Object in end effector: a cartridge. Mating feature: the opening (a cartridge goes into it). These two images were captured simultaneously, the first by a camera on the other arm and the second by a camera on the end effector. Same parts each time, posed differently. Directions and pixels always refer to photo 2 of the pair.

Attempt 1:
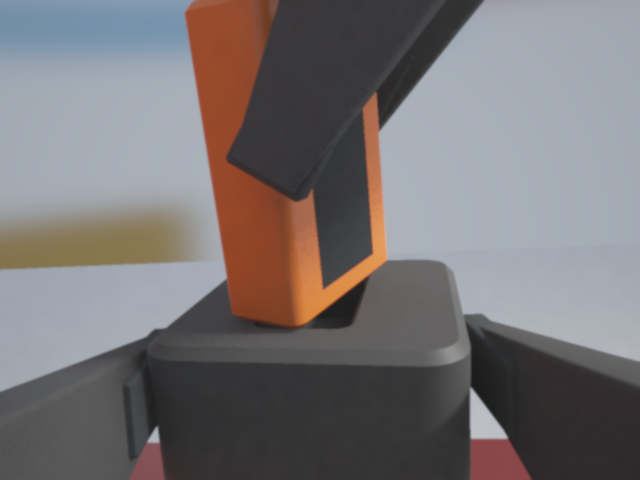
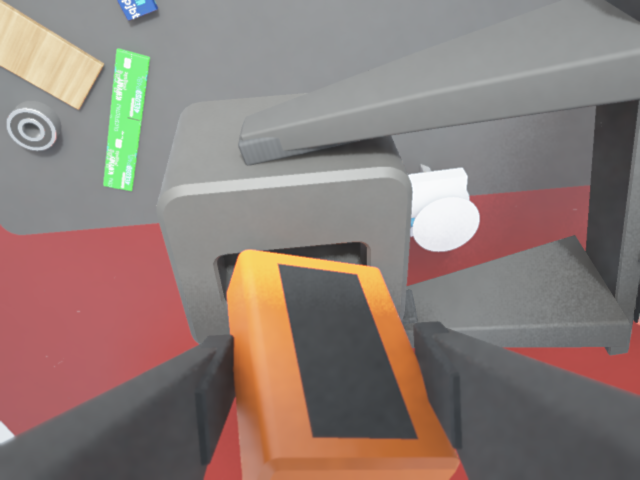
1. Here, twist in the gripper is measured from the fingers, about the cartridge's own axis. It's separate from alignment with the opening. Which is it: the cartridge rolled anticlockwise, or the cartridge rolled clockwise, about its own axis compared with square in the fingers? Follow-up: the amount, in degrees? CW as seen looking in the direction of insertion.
Clockwise, 22°

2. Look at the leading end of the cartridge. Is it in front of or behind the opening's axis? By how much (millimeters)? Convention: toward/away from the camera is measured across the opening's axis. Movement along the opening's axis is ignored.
0 mm

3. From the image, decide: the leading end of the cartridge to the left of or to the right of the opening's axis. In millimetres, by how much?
Right, 2 mm

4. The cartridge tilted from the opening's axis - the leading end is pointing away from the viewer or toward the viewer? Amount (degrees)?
Toward, 1°

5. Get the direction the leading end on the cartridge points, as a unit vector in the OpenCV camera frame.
[-0.19, -0.62, 0.76]

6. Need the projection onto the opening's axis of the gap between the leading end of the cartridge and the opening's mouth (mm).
2 mm

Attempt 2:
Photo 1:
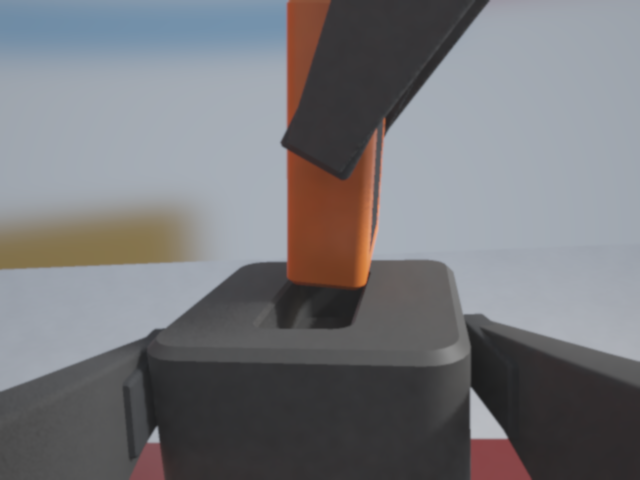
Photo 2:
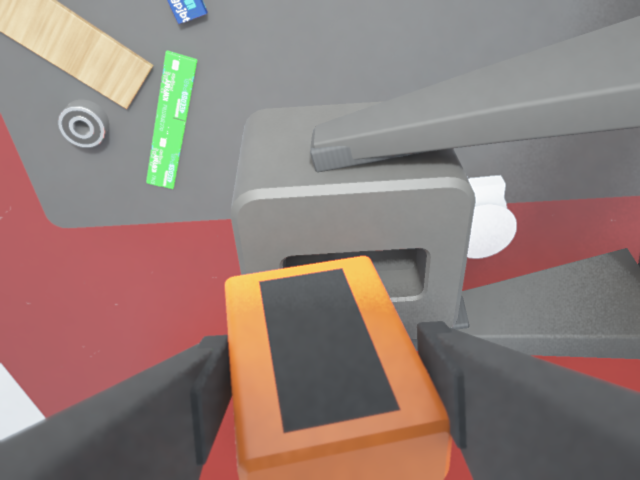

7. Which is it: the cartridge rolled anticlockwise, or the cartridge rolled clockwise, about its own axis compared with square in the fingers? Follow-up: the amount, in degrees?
0°

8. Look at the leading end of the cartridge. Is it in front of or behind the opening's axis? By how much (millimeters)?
In front, 2 mm

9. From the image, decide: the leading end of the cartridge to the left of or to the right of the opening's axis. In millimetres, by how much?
Left, 15 mm

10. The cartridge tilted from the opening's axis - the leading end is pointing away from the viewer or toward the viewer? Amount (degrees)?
Away, 6°

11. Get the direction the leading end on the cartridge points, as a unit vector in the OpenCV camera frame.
[-0.19, -0.50, 0.84]

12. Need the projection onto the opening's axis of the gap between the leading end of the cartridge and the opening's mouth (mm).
5 mm

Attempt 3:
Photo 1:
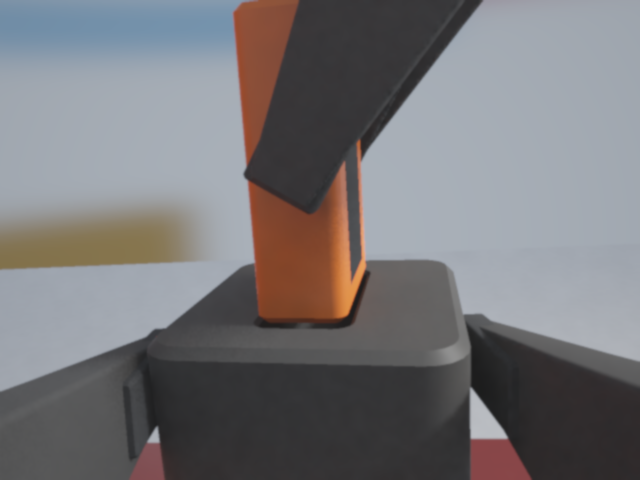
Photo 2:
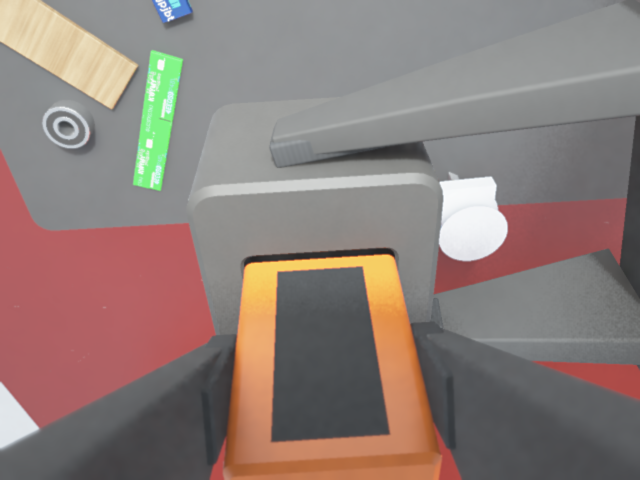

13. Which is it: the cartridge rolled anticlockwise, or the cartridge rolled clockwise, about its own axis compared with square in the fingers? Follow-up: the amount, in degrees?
0°

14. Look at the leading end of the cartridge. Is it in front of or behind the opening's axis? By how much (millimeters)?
0 mm

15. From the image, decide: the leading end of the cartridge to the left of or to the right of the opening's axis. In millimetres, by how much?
0 mm

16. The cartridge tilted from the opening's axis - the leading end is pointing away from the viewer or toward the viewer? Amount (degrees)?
0°

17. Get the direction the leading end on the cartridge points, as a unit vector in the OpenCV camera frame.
[-0.04, -0.61, 0.79]

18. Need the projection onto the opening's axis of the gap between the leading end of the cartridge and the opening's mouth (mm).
0 mm

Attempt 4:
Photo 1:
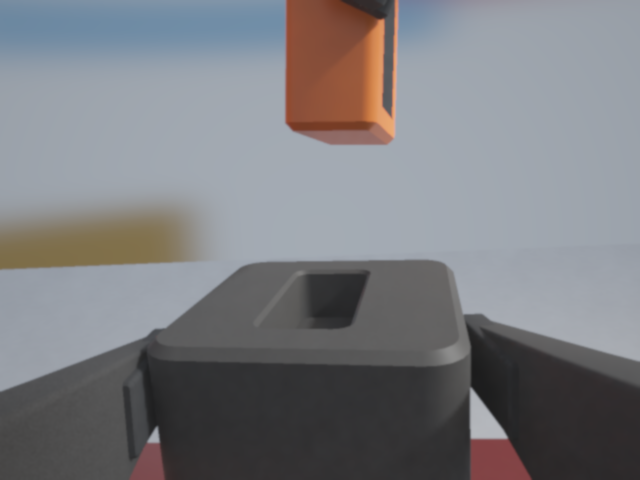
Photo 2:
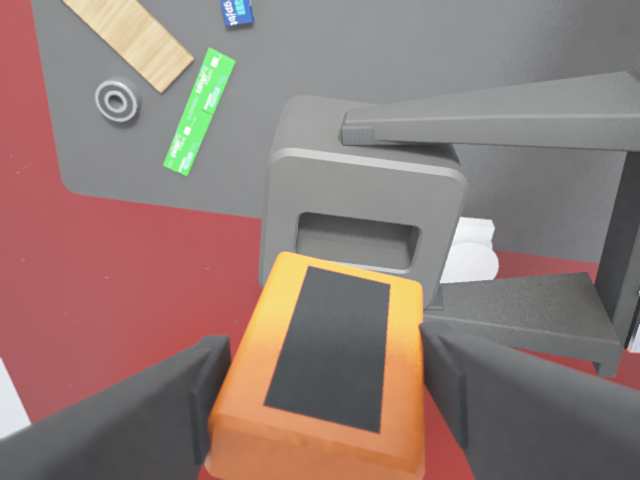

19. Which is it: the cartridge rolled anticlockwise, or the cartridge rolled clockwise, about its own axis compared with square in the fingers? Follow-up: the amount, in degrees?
Clockwise, 13°

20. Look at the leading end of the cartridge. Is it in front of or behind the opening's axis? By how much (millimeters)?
In front, 7 mm

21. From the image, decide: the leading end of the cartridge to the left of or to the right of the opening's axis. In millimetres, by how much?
Left, 3 mm

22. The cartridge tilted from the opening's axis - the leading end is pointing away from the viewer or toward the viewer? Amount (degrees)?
Away, 4°

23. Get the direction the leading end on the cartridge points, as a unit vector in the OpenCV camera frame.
[0.15, -0.50, 0.85]

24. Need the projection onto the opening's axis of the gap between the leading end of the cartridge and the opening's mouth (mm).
32 mm

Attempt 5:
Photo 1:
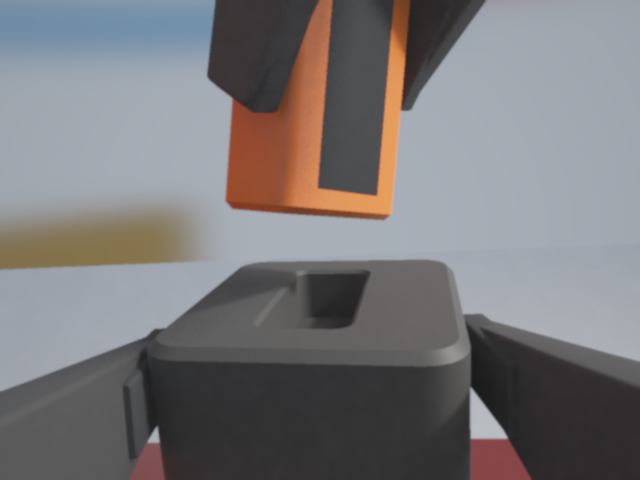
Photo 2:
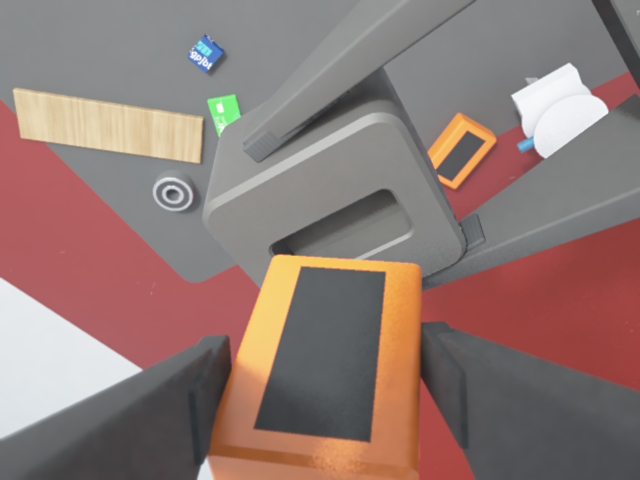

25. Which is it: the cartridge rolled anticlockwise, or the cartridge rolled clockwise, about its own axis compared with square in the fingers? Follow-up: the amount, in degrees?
0°

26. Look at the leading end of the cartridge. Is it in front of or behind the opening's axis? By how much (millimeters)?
0 mm

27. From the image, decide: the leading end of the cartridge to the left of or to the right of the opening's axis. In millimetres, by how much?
0 mm

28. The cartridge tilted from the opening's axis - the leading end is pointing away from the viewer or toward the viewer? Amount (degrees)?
Away, 2°

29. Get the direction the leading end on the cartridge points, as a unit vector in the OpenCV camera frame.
[0.16, -0.60, 0.79]

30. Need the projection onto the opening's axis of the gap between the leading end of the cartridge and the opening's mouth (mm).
17 mm
